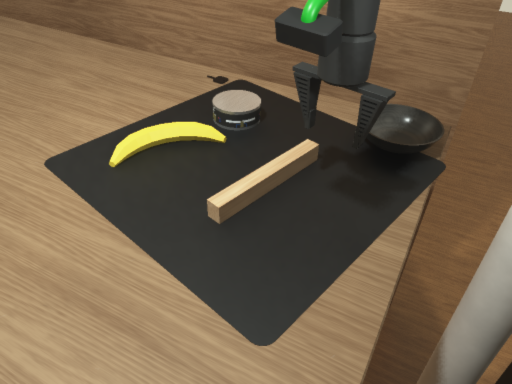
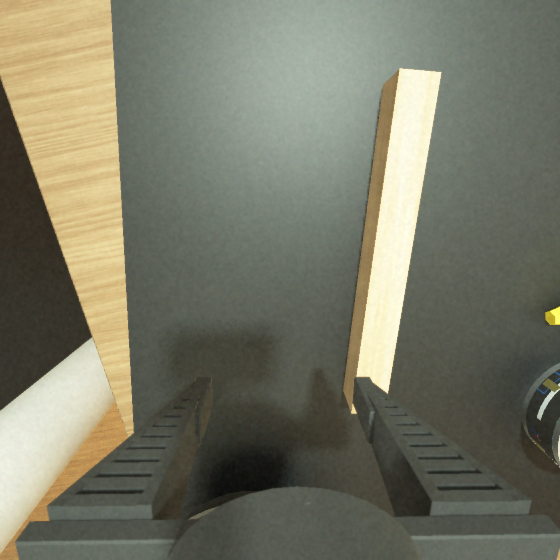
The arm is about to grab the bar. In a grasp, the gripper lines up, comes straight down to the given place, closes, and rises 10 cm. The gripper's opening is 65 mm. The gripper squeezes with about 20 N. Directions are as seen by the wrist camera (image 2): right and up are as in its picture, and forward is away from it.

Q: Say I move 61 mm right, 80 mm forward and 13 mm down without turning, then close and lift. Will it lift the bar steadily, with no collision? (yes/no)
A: yes

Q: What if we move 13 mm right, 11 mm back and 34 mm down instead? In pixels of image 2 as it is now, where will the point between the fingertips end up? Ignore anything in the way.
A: (312, 478)

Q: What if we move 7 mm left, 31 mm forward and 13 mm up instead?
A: (270, 348)
